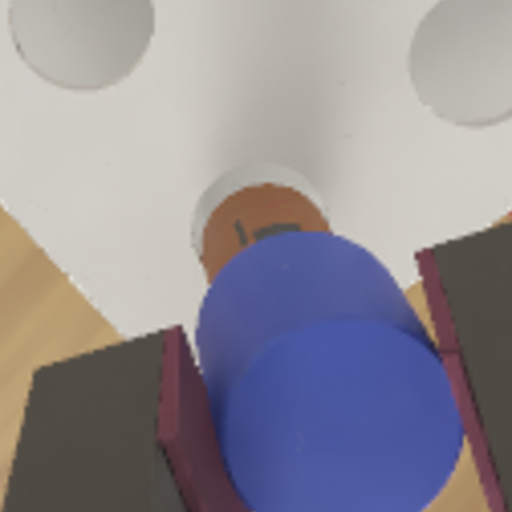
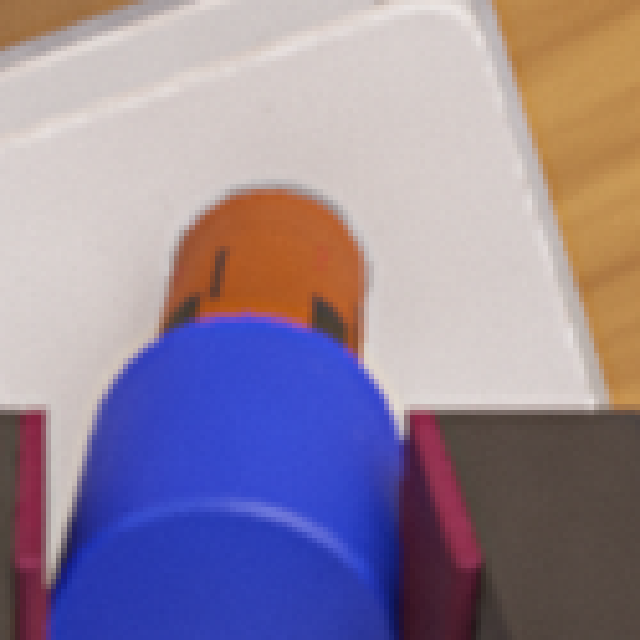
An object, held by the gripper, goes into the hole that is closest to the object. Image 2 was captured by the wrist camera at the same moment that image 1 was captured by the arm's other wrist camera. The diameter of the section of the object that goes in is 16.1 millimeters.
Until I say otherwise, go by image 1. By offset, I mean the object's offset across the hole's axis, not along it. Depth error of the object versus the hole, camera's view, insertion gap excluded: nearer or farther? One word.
farther
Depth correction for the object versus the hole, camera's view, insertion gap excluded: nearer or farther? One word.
nearer
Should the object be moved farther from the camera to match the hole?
No
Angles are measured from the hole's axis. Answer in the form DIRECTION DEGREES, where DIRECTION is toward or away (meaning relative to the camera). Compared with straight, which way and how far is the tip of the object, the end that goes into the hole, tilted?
away 2
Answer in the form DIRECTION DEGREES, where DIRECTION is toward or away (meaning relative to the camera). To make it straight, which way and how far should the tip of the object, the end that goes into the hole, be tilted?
toward 2
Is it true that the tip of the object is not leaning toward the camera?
Yes
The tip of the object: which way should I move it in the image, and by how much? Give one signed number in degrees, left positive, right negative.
-4°
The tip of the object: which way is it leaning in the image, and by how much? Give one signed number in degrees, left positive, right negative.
4°
